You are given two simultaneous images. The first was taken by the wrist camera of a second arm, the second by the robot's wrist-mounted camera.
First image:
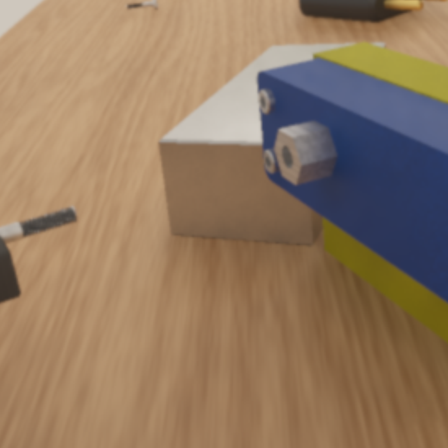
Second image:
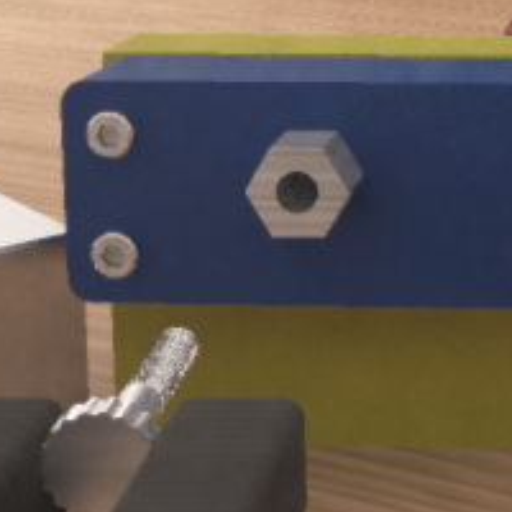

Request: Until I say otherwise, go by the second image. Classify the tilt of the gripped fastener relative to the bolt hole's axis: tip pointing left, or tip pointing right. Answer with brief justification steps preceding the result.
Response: Tip at (178, 345)
10 mm back along its center line: (137, 408)
If it were straight, that would be at (131, 403)
The difference has a component of 5.8 px right
At about 15.01 px/mm, that's 5.8 / 15.01 = 0.4 mm
Its rear end leans asin(0.4 / 10) = 2° that way, so its tip points left
So: Left
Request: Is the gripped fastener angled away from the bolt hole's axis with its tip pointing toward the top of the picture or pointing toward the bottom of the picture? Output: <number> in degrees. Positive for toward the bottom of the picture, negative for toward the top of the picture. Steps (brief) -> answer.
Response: Tip at (178, 345)
10 mm back along its center line: (137, 408)
If it were straight, that would be at (131, 403)
The difference has a component of 5.0 px toward the bottom of the picture
At about 14.56 px/mm, that's 5.0 / 14.56 = 0.3 mm
Its rear end leans asin(0.3 / 10) = 2° that way, so its tip points toward the top of the picture
So: -2
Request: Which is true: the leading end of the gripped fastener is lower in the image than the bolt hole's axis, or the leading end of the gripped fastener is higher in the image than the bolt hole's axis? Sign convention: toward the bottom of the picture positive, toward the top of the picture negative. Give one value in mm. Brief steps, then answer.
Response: Tip at (178, 345), bolt hole at (297, 192)
Gap along the axis ≈ 39.7 mm
Pushed straight in, it lands at (305, 193)
Its miss has a component of 0.8 px toward the bottom of the picture
Scale that way ≈ 9.9 px/mm
Offset = 0.8 / 9.9 = 0.1 mm
So: 0.1
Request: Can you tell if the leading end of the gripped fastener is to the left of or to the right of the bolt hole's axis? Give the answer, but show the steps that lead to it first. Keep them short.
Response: Tip at (178, 345), bolt hole at (297, 192)
Gap along the axis ≈ 39.7 mm
Pushed straight in, it lands at (305, 193)
Its miss has a component of 8.6 px right
Scale that way ≈ 10.08 px/mm
Offset = 8.6 / 10.08 = 0.9 mm
So: Right
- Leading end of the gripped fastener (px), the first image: (74, 213)
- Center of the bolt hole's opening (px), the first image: (287, 157)
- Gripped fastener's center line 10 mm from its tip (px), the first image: (16, 231)
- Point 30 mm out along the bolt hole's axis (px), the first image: (128, 197)
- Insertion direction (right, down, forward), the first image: [0.94, -0.24, 0.25]
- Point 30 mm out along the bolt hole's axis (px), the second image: (206, 298)
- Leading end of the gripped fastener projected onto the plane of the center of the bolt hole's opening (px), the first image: (289, 158)
